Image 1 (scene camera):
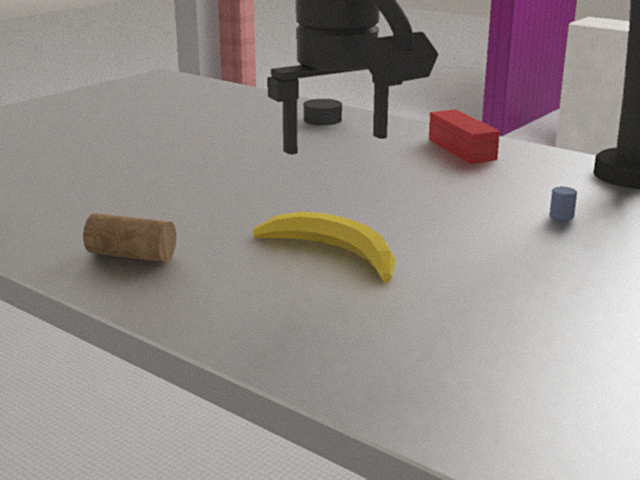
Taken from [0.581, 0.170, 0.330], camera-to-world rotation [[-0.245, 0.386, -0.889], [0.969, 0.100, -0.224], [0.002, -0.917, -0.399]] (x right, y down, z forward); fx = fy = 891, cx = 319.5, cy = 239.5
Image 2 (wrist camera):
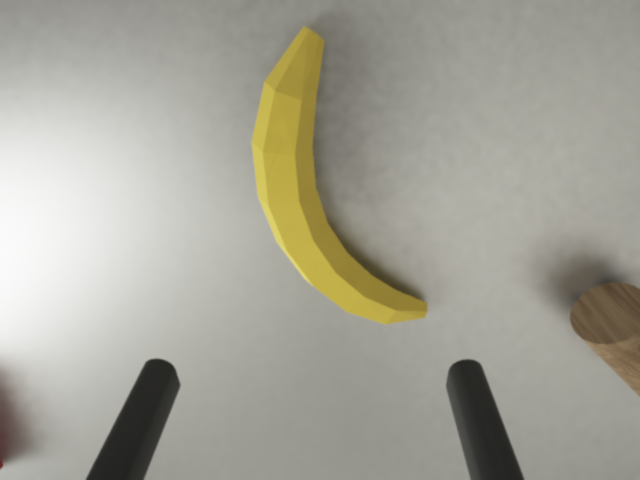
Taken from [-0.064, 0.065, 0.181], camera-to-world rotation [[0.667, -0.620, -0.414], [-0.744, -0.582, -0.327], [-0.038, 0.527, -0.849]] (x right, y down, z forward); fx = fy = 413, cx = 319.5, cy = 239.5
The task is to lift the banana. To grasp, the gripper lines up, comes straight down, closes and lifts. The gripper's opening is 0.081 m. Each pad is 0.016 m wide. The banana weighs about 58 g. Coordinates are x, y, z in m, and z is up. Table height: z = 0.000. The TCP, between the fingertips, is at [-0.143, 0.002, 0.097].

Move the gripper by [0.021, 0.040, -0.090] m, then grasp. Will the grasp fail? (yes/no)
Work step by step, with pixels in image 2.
Open fingertips: [192, 143] and [378, 138]
Their height above the table: 0.007 m
Way in: clear.
The fingers overlap it by 0.016 m from their tips.
Width at the pads: 0.025 m
Once gripped, the pads press on it head-on.
Weight: about 58 g
Center of mass: [320, 225], 0.042 m horizontally from the middle of where it's gripped
The pads can hold that.
Answer: no

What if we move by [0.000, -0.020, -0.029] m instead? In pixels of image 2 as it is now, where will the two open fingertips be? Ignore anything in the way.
[249, 340] and [464, 340]

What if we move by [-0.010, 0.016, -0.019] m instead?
[141, 322] and [378, 322]

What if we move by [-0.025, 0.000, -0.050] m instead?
[185, 311] and [373, 310]

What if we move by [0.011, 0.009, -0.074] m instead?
[229, 218] and [414, 215]
